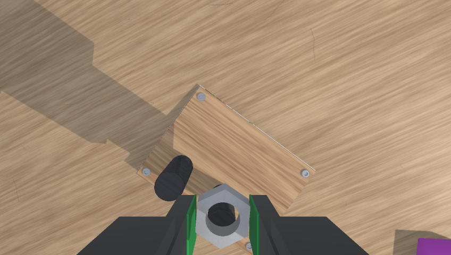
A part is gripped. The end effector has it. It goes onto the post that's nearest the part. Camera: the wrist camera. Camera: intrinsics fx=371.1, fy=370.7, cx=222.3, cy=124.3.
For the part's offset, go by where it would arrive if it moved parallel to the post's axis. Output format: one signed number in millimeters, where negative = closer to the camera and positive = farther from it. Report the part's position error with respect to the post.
-8.4
